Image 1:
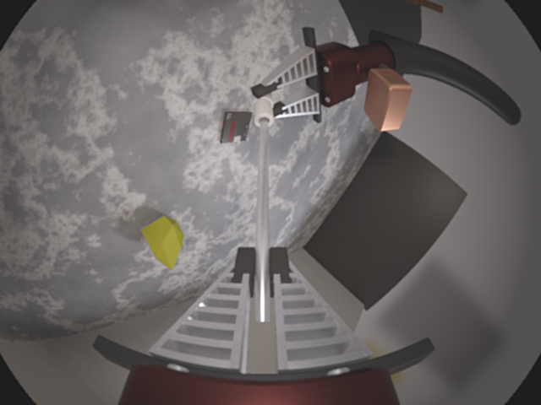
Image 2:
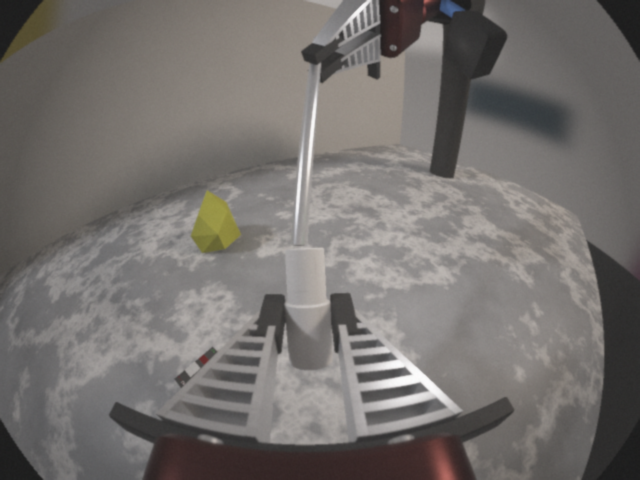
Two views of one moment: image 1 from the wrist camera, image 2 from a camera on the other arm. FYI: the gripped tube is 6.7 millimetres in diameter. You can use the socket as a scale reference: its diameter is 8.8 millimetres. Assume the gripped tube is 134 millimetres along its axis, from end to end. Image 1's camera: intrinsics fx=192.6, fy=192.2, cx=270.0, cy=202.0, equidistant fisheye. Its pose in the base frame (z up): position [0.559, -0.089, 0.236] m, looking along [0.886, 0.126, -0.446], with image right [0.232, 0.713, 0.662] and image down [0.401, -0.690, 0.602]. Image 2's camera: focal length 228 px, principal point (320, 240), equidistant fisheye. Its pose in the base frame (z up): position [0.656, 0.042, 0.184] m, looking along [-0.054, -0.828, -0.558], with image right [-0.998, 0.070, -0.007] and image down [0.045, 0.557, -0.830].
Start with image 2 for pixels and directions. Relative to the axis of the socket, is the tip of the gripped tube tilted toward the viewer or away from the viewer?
Toward
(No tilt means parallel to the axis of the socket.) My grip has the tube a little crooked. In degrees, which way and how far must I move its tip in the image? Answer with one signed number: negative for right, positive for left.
-6°
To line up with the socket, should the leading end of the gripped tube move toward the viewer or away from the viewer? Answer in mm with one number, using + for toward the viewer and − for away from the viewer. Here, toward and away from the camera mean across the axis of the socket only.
0.7
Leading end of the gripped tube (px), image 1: (264, 124)
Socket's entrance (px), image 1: (264, 121)
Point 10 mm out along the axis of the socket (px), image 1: (264, 129)
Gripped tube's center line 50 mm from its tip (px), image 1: (263, 172)
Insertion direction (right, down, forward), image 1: [-0.08, -0.90, 0.43]
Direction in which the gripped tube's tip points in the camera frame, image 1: [-0.01, -0.86, 0.51]
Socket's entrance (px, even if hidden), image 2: (304, 248)
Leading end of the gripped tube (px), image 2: (299, 245)
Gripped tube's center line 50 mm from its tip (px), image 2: (307, 136)
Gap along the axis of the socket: 1.5 mm
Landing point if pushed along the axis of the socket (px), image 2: (299, 249)
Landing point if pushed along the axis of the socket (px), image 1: (264, 123)
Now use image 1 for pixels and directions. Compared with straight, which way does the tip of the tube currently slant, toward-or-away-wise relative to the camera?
Away from the camera
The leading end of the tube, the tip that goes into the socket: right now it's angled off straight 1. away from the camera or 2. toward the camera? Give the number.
1
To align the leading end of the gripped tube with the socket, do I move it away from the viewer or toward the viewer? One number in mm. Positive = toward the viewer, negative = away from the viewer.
2.2
